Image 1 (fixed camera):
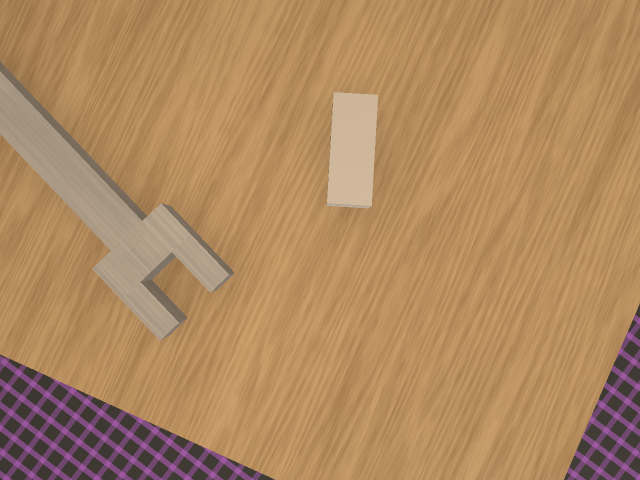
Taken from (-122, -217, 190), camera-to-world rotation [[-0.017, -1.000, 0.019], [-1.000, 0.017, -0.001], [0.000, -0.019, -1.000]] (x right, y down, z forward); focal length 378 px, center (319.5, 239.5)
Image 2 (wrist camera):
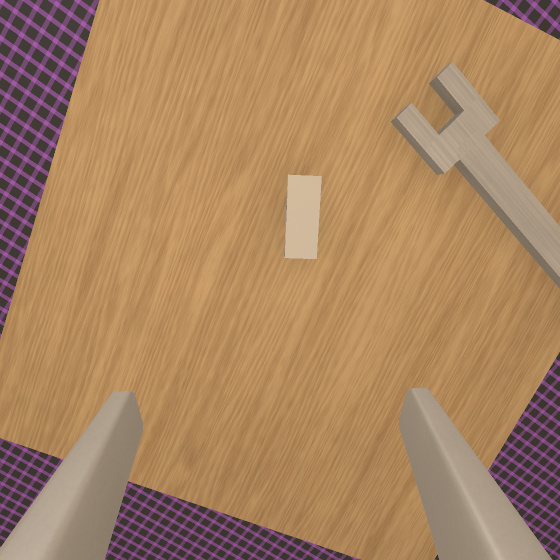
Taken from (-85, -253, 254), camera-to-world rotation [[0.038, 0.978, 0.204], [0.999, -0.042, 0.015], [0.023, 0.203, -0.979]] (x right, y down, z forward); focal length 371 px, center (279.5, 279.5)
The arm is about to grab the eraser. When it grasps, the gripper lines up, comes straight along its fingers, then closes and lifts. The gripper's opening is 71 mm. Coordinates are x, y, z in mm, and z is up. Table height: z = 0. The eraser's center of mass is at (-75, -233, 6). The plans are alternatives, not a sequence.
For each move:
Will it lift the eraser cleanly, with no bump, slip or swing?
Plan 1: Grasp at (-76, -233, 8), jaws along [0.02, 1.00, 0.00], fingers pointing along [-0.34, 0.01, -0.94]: Yes.
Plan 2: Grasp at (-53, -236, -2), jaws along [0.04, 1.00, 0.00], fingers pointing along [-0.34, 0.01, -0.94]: No.
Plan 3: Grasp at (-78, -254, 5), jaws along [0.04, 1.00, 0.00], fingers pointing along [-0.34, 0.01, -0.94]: Yes.
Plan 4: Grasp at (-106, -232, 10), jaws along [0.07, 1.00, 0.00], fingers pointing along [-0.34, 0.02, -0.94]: Yes.
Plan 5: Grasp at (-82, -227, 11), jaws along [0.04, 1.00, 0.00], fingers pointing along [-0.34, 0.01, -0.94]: Yes.
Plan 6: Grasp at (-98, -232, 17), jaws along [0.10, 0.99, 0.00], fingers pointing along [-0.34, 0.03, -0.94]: No.
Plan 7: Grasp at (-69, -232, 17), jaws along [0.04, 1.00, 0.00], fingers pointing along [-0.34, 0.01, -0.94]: No.
